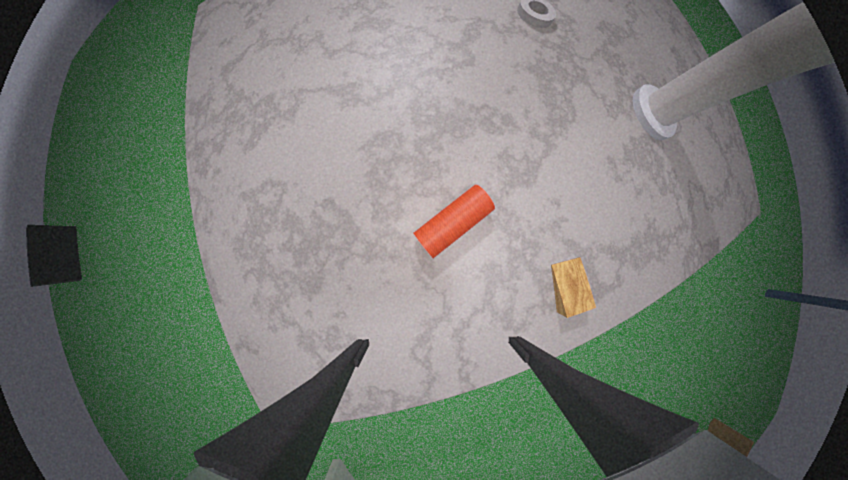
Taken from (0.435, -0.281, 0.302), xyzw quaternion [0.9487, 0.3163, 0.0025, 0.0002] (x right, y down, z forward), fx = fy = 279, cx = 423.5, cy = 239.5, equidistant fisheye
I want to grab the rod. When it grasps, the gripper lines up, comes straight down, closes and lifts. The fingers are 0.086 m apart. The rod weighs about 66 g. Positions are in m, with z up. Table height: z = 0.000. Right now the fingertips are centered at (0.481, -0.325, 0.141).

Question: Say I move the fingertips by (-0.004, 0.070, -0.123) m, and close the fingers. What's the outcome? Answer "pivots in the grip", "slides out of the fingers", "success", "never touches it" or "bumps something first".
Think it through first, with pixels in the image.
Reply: Open fingertips: (429, 243) and (510, 243)
Their height above the table: 0.018 m
Way in: a finger hits the rod at (427, 242).
Answer: bumps something first
